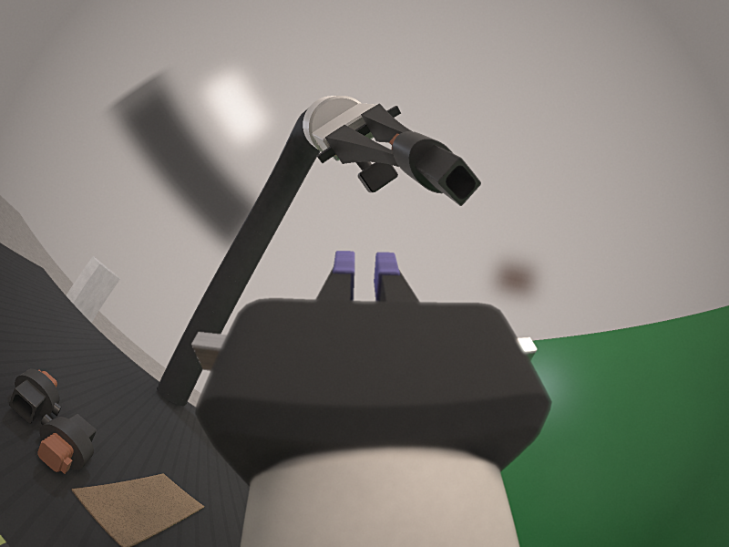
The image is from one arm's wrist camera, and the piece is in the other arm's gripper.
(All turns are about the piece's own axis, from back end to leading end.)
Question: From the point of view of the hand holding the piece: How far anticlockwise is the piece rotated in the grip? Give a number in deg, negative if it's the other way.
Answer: -19
